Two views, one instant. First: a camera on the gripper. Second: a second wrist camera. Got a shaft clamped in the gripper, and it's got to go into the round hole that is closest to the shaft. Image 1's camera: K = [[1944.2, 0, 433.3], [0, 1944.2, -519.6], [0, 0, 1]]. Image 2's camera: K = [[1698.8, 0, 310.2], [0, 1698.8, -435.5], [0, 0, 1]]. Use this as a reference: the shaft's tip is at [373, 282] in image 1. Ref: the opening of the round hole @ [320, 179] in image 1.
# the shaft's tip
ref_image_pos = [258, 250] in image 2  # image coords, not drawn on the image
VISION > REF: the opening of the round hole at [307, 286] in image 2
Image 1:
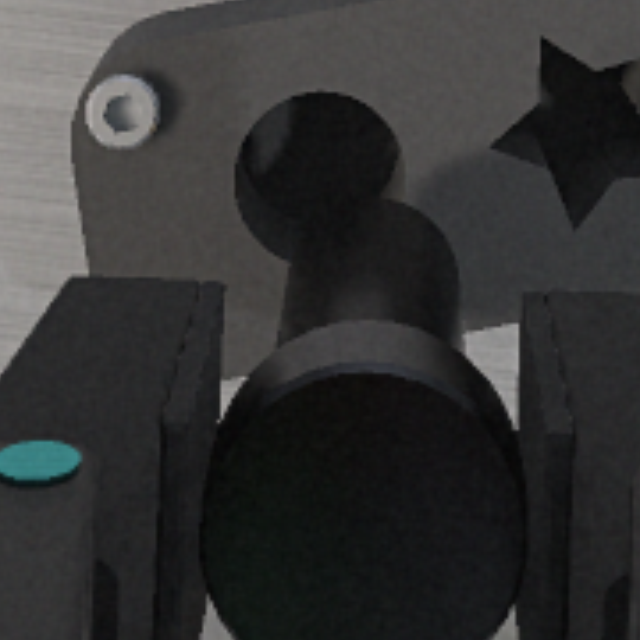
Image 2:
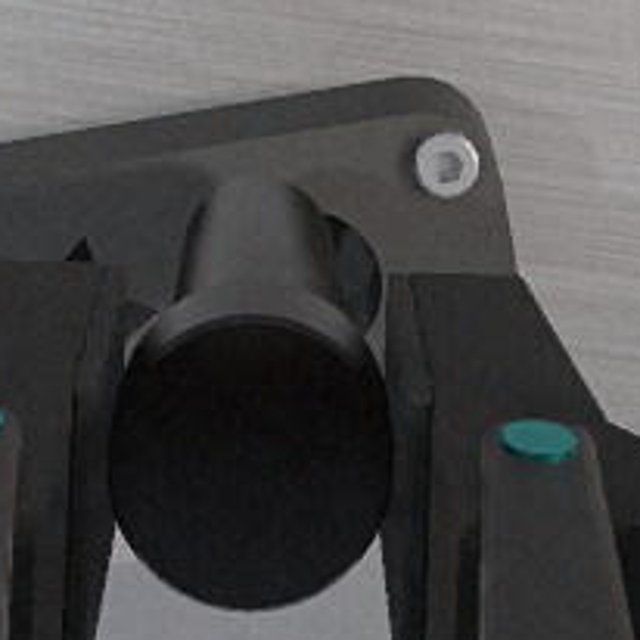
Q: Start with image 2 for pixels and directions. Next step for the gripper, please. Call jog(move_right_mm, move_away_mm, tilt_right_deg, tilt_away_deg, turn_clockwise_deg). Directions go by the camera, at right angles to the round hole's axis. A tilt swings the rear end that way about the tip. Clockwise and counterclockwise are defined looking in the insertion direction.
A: jog(5.4, 6.3, -2, 2, 0)
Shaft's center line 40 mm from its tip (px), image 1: [365, 489]
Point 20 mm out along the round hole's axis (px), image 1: [319, 244]
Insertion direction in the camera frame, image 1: [-0.06, 0.09, 0.99]
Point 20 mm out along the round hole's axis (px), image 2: [302, 369]
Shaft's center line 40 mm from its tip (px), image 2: [251, 426]
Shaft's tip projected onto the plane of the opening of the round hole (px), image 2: [262, 221]
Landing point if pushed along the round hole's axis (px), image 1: [371, 253]
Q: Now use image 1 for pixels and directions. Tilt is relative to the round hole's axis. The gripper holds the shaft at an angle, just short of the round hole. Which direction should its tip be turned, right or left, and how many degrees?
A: Left, 2.2 degrees
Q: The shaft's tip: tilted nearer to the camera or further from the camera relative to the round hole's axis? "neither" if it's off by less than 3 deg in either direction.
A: neither
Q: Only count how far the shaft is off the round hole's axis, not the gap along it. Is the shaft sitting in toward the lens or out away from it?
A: out
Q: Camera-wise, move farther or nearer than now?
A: Nearer
